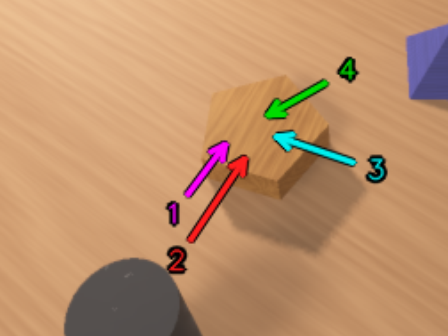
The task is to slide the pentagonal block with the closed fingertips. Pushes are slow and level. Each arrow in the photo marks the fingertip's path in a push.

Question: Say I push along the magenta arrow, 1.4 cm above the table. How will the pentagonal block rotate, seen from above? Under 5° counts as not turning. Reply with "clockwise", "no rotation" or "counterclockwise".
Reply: clockwise
